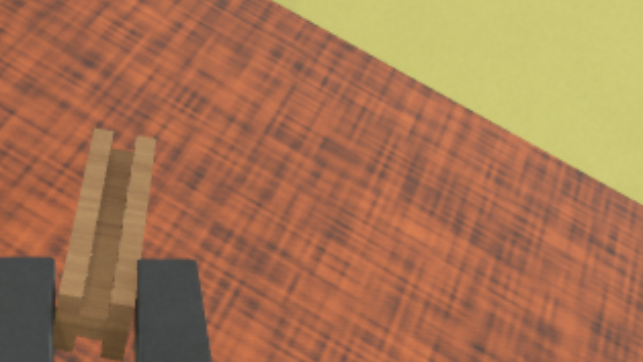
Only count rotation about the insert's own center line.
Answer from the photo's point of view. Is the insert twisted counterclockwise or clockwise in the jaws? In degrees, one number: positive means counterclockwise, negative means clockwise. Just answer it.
-7

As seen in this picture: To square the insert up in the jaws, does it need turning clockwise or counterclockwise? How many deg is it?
counterclockwise, 7°
